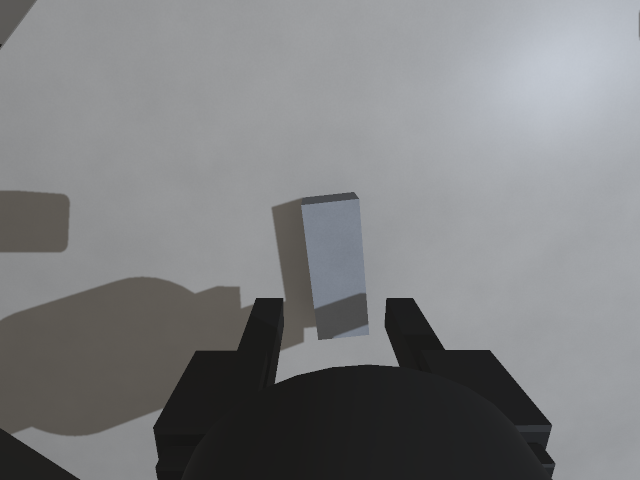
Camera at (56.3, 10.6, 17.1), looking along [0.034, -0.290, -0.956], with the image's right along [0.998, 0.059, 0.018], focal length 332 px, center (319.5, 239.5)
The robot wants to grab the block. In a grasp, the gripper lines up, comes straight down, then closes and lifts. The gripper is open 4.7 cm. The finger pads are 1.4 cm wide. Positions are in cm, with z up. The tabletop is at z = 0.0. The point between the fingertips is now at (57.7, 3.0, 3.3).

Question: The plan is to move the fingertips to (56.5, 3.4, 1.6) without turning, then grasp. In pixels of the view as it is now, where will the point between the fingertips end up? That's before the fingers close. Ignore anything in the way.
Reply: (309, 286)

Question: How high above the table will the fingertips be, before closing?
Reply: 1.6 cm

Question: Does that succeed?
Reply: No.

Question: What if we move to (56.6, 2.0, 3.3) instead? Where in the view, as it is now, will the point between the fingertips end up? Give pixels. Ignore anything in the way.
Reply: (308, 330)
